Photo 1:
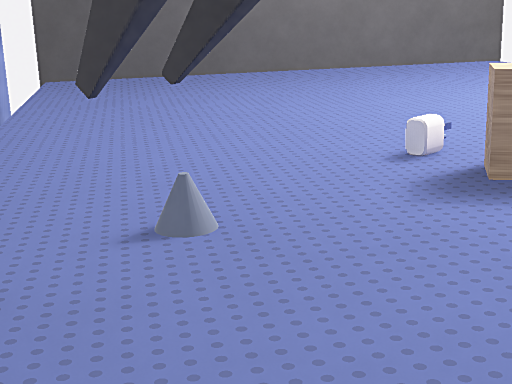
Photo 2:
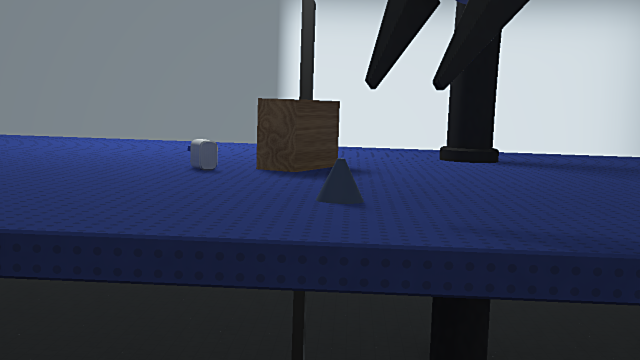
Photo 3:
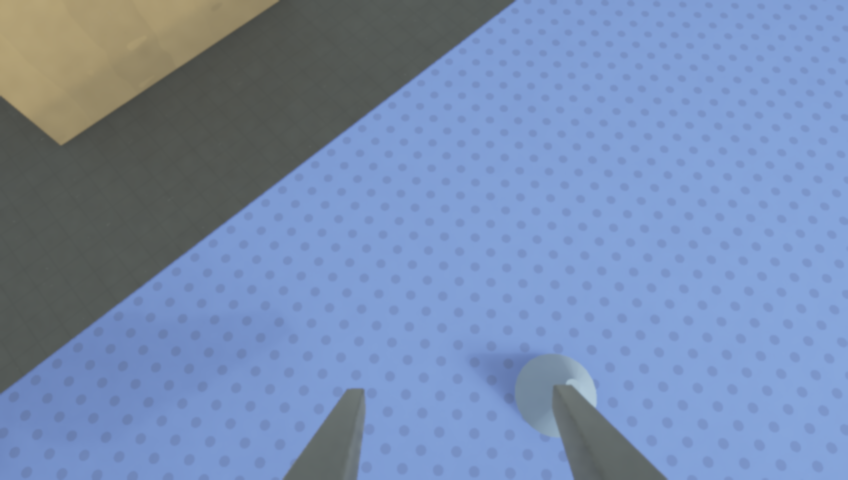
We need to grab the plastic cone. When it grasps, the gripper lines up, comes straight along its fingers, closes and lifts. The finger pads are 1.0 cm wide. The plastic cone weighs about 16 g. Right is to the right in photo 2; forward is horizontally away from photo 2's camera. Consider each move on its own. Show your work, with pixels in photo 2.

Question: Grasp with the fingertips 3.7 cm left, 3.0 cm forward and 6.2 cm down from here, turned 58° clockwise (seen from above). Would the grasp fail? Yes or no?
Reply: Open fingertips: [343, 162] and [356, 157]
Their height above the table: 3.4 cm
Way in: clear.
Between the pads: nothing. They close 0.2 cm short of it.
Answer: Yes

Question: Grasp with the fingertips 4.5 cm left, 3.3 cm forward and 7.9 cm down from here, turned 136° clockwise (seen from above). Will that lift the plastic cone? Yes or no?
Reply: Open fingertips: [303, 178] and [377, 180]
Their height above the table: 1.7 cm
Way in: clear.
The fingers overlap it by 1.6 cm from their tips.
Width at the pads: 2.5 cm
Once gripped, the pads press on it about 25° from head-on.
Weight: about 16 g
Center of mass: [340, 188]
The pads can hold that.
Answer: Yes
